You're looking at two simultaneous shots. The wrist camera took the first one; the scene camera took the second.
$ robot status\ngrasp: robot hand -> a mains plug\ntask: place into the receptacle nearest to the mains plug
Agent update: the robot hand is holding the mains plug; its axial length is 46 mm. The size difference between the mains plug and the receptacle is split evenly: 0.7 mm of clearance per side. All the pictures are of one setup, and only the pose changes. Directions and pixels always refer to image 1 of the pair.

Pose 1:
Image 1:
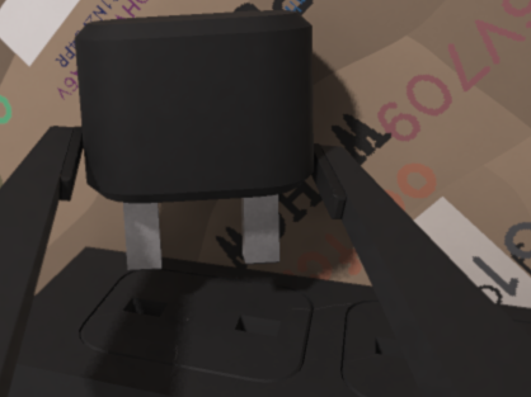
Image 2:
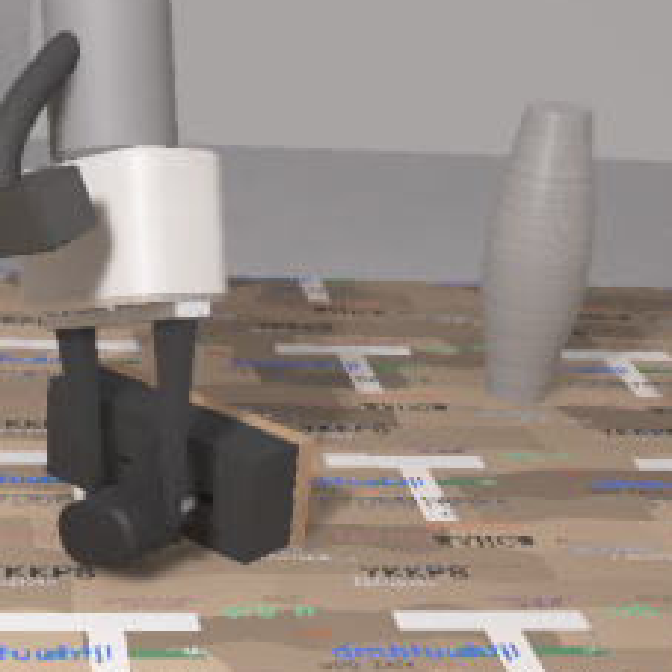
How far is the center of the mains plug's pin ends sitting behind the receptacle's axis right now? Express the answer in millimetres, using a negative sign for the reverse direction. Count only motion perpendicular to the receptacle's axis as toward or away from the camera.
2.2
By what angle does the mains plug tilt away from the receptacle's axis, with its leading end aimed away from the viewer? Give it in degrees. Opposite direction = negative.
-1
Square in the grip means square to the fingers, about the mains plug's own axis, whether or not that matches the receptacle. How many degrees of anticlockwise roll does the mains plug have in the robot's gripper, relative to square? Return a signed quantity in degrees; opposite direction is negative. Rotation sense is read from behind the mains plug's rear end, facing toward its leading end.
-1
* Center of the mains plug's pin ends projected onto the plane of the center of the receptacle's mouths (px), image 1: [202, 310]
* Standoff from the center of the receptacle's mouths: 9.7 mm

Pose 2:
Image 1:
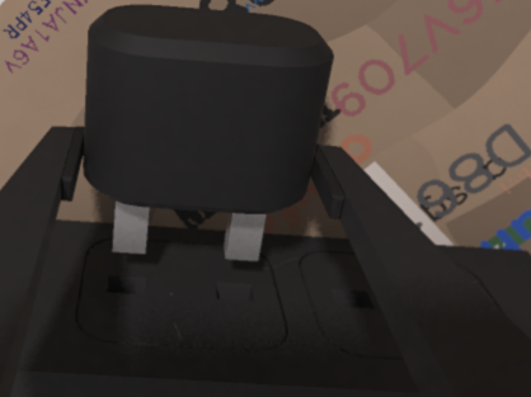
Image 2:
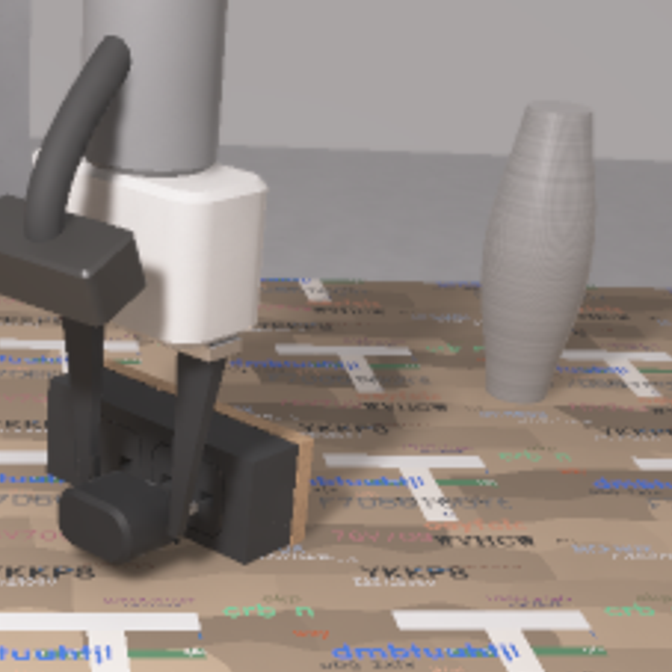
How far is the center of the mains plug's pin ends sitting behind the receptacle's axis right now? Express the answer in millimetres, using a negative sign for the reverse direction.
0.0
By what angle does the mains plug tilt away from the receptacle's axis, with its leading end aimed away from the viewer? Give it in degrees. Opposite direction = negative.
0
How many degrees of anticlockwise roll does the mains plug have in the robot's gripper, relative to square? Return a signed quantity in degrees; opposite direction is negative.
0
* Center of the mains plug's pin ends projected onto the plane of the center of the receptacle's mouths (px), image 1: [180, 288]
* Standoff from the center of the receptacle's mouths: 8.8 mm

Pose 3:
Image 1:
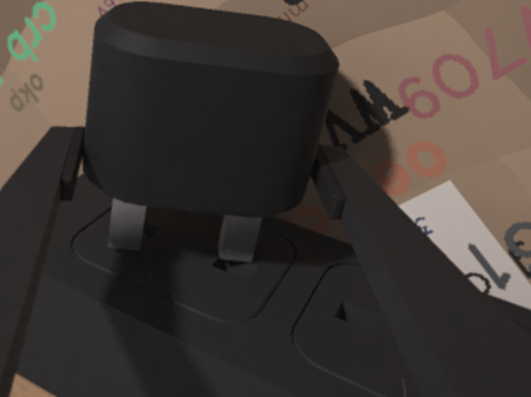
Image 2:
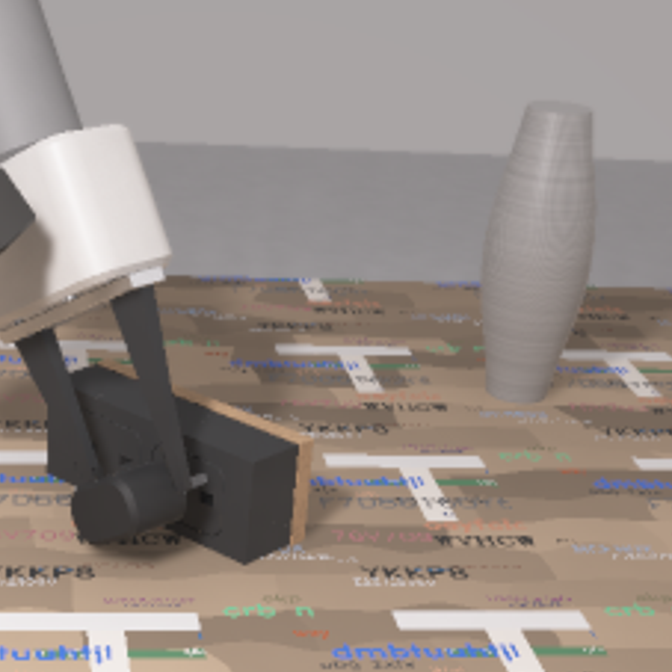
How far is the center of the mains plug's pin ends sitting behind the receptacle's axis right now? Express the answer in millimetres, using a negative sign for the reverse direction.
-2.9
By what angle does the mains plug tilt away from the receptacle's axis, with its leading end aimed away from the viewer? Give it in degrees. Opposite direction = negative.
1
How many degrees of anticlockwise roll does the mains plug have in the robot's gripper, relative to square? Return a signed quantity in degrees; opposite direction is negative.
0
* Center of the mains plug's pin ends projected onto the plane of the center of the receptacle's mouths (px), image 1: [178, 253]
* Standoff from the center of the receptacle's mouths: 0.9 mm

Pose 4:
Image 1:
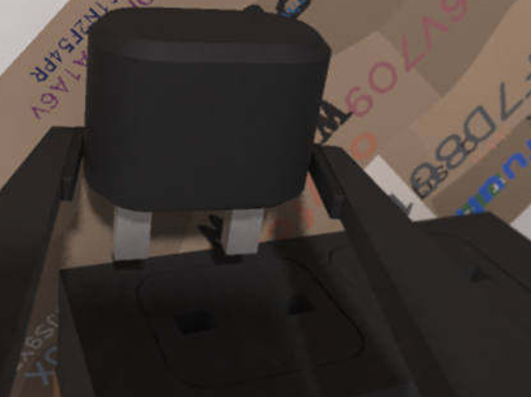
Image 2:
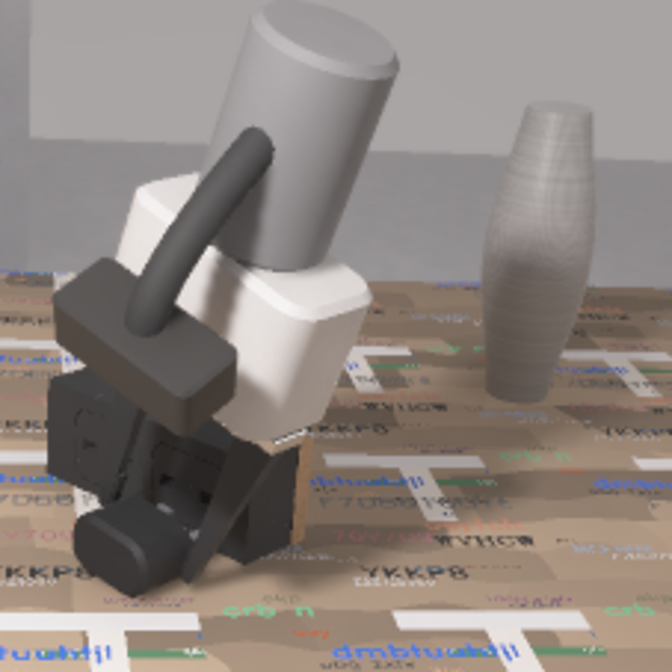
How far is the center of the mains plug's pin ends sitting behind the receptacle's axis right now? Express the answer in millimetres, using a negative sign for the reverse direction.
0.6
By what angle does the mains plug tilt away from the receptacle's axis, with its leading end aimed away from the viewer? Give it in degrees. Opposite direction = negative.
0
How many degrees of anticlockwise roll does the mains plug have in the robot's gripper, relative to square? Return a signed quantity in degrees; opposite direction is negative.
10
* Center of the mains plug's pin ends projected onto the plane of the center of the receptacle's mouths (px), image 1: [179, 298]
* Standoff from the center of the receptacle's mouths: 11.6 mm

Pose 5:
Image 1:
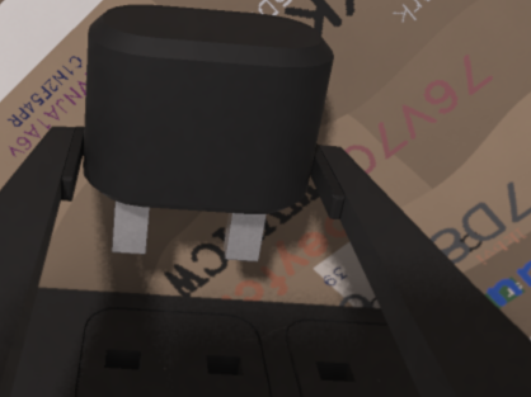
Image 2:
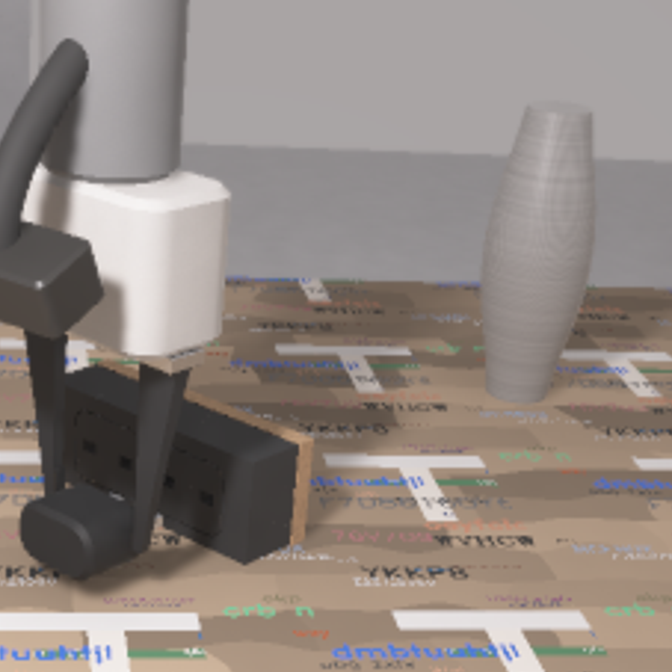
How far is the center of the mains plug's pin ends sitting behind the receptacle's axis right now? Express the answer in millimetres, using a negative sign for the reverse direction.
-0.5
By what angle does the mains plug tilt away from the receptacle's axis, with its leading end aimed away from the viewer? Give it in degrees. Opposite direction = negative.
0
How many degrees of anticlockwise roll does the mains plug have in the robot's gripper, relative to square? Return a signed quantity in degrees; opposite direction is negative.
0
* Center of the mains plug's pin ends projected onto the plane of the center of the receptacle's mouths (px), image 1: [171, 363]
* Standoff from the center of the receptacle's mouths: 29.1 mm
